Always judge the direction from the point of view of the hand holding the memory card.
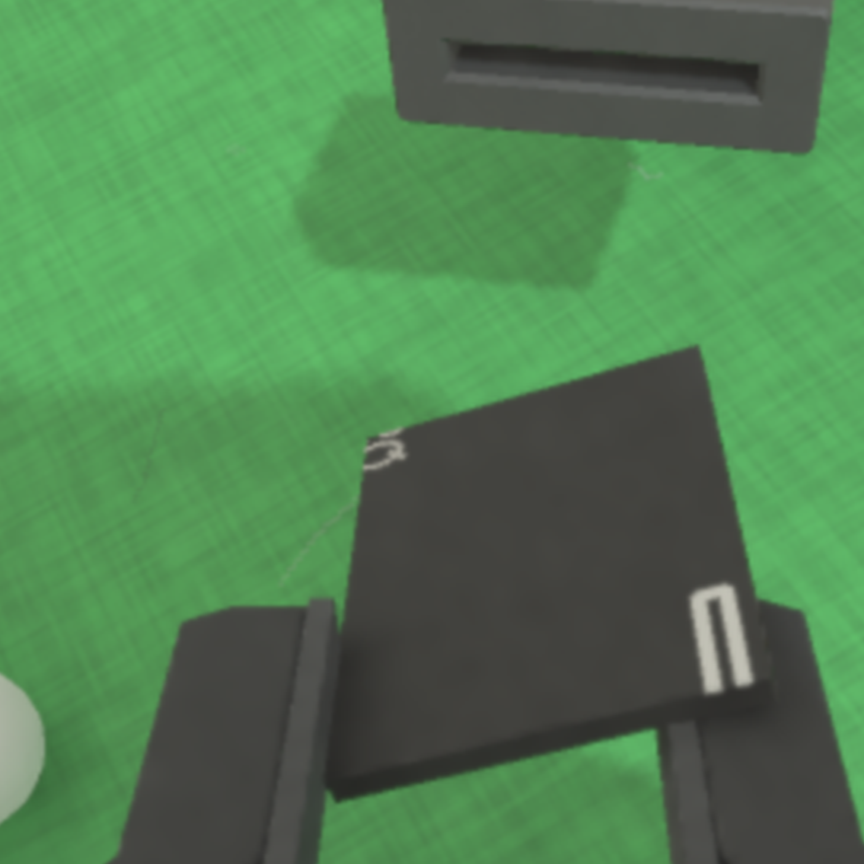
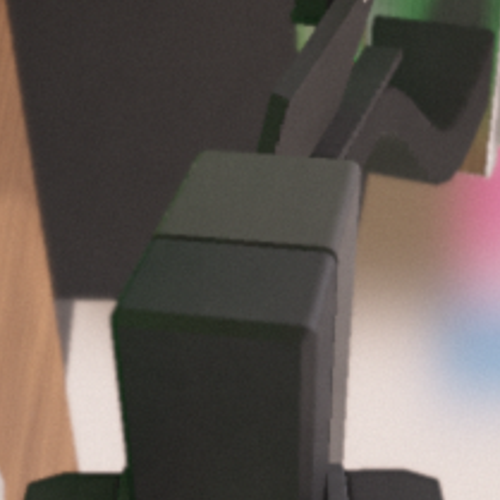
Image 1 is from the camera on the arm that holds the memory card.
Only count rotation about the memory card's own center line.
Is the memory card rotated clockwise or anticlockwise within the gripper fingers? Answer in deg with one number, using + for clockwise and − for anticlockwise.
-17
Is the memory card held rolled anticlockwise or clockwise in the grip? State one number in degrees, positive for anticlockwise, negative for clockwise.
17
